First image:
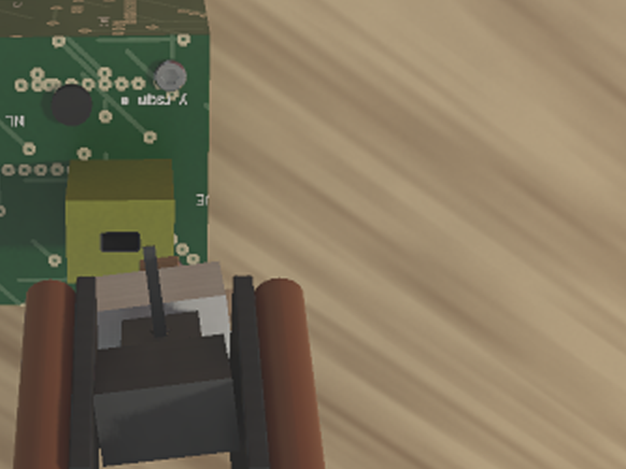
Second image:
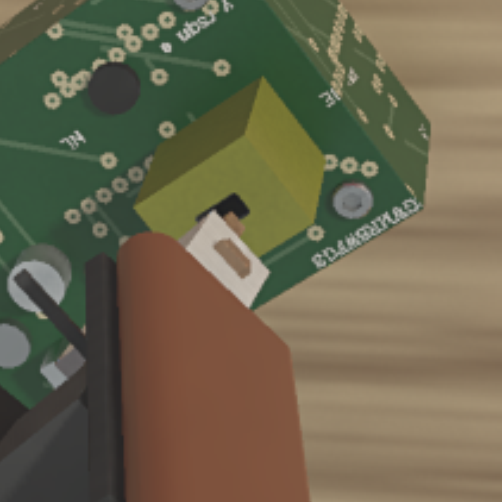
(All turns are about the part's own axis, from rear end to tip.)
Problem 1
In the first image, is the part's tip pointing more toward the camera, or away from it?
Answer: away
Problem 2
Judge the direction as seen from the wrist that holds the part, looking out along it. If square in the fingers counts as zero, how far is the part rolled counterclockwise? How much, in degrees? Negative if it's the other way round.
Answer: +7
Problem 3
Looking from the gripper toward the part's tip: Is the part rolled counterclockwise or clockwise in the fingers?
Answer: counterclockwise
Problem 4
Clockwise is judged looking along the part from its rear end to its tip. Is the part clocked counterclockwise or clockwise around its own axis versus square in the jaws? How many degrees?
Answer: counterclockwise, 7°
